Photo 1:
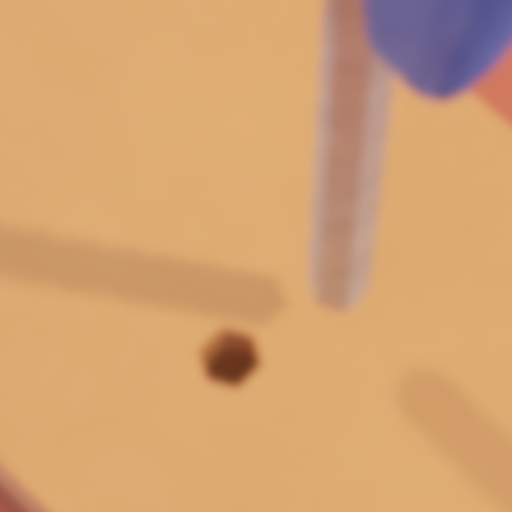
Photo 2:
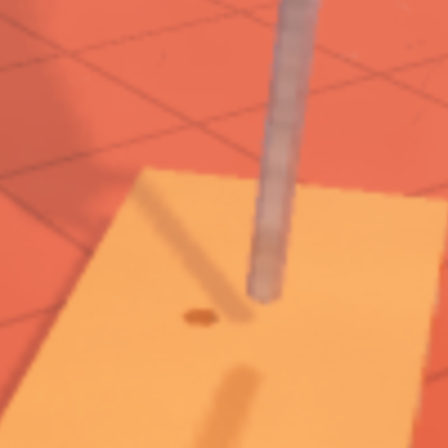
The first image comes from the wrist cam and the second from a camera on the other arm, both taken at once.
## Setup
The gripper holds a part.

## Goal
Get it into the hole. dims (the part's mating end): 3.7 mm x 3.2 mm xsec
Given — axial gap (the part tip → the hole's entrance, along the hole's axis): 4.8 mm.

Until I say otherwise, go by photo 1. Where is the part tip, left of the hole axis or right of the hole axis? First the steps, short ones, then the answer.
Bottom at (338, 286), hole at (230, 358)
Gap along the axis ≈ 4.8 mm
Pushed straight in, it lands at (338, 310)
Its miss has a component of 112.2 px right
Scale that way ≈ 16.44 px/mm
Offset = 112.2 / 16.44 = 6.8 mm
=> Right
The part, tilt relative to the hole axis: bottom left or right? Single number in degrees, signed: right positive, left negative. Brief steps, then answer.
Bottom at (338, 286)
30 mm back along its center line: (356, 71)
If it were straight, that would be at (335, 91)
The difference has a component of 23.7 px right
At about 21.04 px/mm, that's 23.7 / 21.04 = 1.1 mm
Its rear end leans asin(1.1 / 30) = 2° that way, so its bottom points left
=> -2
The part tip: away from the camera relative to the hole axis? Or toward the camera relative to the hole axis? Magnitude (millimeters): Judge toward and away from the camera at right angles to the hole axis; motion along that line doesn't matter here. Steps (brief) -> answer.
Photo 1: bottom at (338, 286), hole at (230, 358)
Photo 2: bottom at (263, 297), hole at (200, 316)
Let g be the gap along the axis, d the offset away from photo 1's camera, and s the offset to the right in photo 1
s ≈ 6.8 mm
In photo 1 it looks 3.1 mm out along the axis: 0.28 g + 0.96 d - 0.08 s = 3.1
In photo 2 it looks 2.3 mm out along the axis: 0.87 g + 0.31 d - 0.39 s = 2.3
Solving: g = 4.8 mm, d = 2.4 mm
=> Away, 2.4 mm
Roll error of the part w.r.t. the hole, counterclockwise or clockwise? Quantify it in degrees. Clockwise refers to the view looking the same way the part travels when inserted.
Clockwise, 1°
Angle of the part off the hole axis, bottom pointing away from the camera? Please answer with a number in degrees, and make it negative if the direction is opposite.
-2
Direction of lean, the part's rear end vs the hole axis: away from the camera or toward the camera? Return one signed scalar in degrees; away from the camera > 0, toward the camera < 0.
2
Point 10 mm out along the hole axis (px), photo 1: (222, 308)
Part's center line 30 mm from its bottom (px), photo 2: (298, 12)
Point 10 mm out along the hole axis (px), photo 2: (204, 231)
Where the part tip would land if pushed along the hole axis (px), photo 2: (260, 338)
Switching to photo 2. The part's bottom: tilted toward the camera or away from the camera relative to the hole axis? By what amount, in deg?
Away, 1°
